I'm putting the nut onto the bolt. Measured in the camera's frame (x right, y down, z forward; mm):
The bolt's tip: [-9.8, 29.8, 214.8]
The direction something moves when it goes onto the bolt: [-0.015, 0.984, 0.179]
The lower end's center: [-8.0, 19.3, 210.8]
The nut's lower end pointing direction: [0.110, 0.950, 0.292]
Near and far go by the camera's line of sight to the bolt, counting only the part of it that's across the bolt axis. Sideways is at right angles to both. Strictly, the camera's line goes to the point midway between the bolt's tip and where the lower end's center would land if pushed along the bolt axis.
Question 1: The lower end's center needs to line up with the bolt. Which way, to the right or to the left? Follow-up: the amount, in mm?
Left, 1.5 mm
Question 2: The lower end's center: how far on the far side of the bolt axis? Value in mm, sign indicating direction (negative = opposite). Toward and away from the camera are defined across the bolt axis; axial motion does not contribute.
-2.2
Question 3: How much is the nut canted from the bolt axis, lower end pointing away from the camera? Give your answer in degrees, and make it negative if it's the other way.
6.5
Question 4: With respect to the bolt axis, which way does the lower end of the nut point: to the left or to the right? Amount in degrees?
Right, 7.4°
